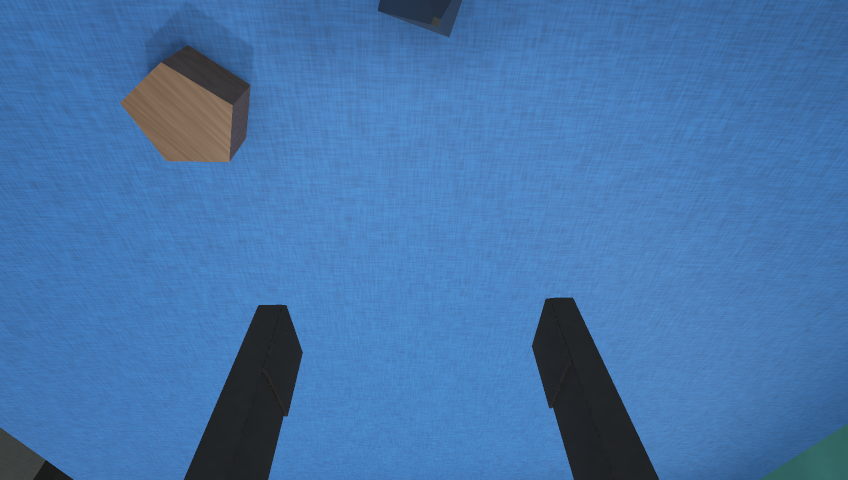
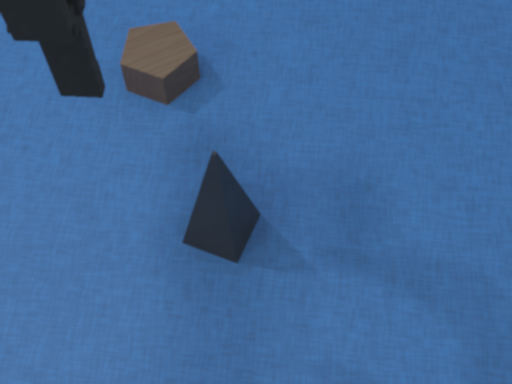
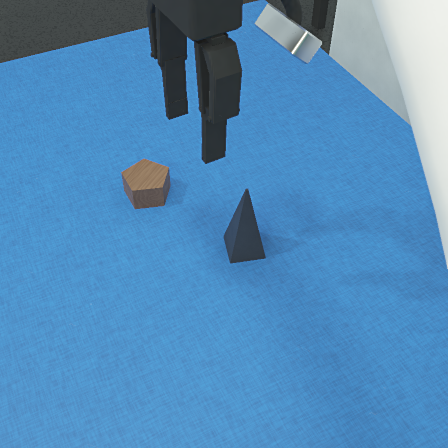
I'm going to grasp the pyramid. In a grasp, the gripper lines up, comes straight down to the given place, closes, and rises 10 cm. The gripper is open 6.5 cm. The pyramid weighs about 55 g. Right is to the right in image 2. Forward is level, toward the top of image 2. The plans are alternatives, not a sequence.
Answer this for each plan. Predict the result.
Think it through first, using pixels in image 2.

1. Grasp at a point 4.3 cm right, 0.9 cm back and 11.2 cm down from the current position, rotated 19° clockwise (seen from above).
Open fingertips: (175, 211) and (218, 131)
Their height above the table: 7.1 cm
Way in: clear.
The fingers overlap it by 2.1 cm from their tips.
Width at the pads: 1.2 cm
Once gripped, the pads press on it about 10° from head-on.
Weight: about 55 g
Center of mass: (220, 210), 0.4 cm horizontally from the middle of where it's gripped
The pads can hold that.
Answer: It's held firmly, and lifts cleanly.

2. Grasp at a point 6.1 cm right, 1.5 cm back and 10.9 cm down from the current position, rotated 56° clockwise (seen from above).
Open fingertips: (179, 199) and (270, 154)
Their height above the table: 7.4 cm
Way in: clear.
The fingers overlap it by 2.1 cm from their tips.
Width at the pads: 1.5 cm
Once gripped, the pads press on it about 15° from head-on.
Weight: about 55 g
Center of mass: (220, 210), 0.1 cm horizontally from the middle of where it's gripped
The pads can hold that.
Answer: It's held firmly, and lifts cleanly.
